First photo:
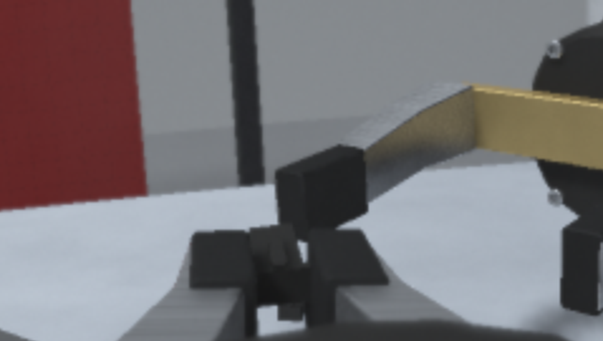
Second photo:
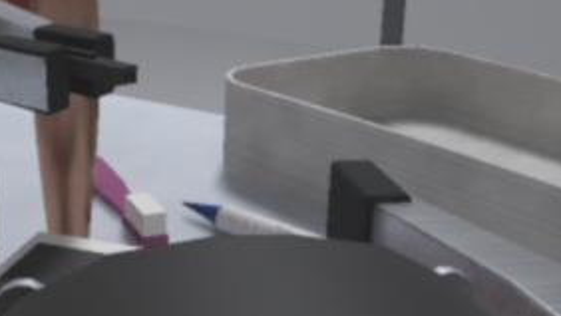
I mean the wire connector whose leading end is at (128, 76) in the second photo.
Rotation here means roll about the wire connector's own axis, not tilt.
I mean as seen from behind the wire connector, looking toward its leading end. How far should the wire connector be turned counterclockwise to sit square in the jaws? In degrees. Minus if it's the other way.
-6

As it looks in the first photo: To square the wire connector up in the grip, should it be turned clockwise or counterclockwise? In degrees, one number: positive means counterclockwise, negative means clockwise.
-6

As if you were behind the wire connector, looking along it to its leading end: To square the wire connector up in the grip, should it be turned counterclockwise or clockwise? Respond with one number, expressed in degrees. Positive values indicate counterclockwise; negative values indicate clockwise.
-6
